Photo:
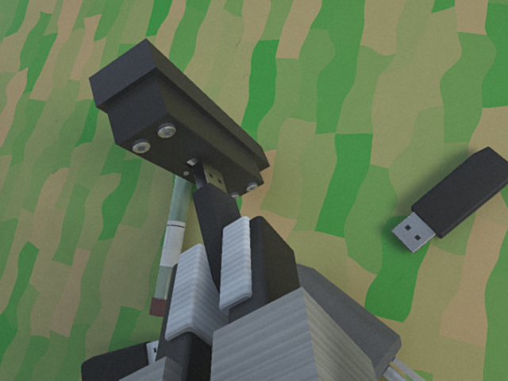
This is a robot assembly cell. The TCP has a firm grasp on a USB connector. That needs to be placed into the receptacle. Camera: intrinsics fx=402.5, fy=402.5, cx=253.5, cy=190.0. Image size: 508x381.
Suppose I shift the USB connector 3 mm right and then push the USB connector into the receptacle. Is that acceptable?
No. That move goes the wrong way. Swing the USB connector's rear end 3 degrees right and 11 degrees to the far side, pivoting on its tip. Twist it 5 degrees clockwise, as seen from its rear end. Move the USB connector 3 mm left. Then guide it straight in.
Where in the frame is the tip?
(206, 169)
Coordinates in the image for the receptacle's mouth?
(197, 166)
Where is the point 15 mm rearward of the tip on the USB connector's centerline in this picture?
(216, 203)
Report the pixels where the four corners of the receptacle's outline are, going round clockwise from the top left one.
(183, 164), (194, 157), (211, 168), (201, 174)
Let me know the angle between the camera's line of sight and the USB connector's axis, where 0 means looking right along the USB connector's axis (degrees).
51
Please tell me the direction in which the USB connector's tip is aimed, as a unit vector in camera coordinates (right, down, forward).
[-0.28, -0.78, 0.56]
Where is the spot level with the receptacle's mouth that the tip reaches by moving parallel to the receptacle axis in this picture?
(204, 163)
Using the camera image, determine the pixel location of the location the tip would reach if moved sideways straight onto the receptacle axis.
(200, 172)
